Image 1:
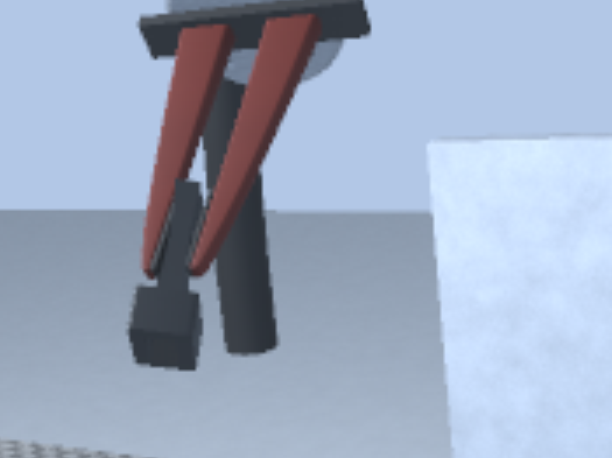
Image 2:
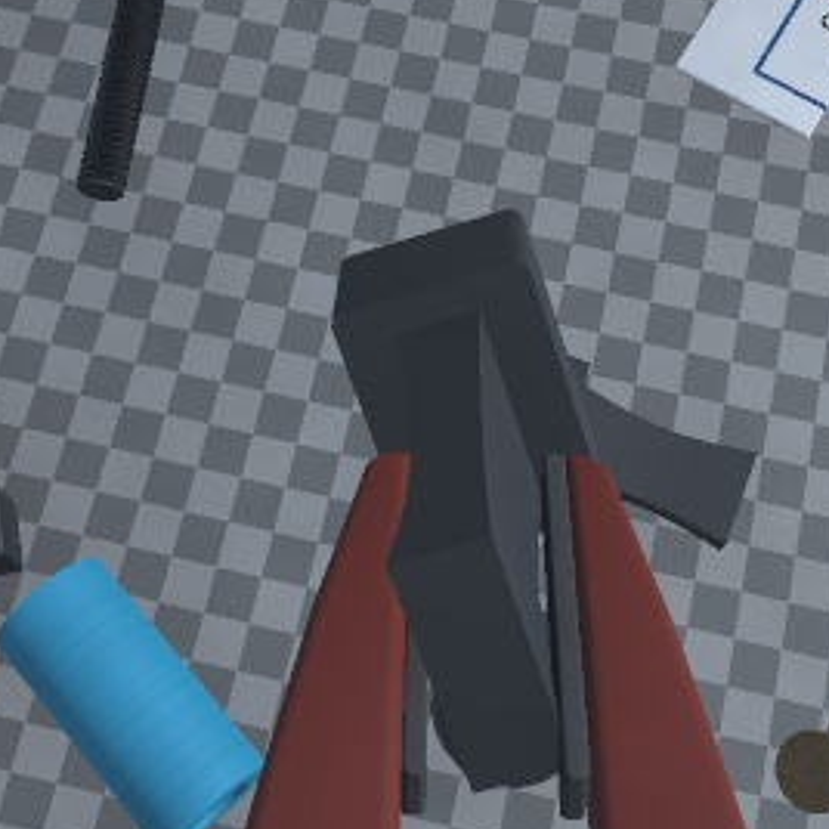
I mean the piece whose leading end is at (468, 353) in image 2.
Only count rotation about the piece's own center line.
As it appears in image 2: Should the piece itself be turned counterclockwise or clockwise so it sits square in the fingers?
Clockwise
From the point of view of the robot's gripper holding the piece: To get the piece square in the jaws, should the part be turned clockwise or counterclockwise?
Clockwise
